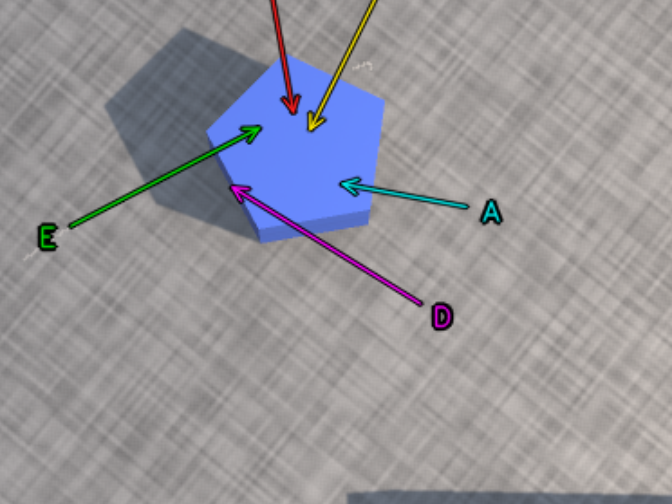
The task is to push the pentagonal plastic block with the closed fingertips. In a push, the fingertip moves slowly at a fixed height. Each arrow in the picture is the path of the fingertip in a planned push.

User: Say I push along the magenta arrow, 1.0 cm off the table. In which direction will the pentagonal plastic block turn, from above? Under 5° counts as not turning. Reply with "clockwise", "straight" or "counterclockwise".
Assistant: clockwise
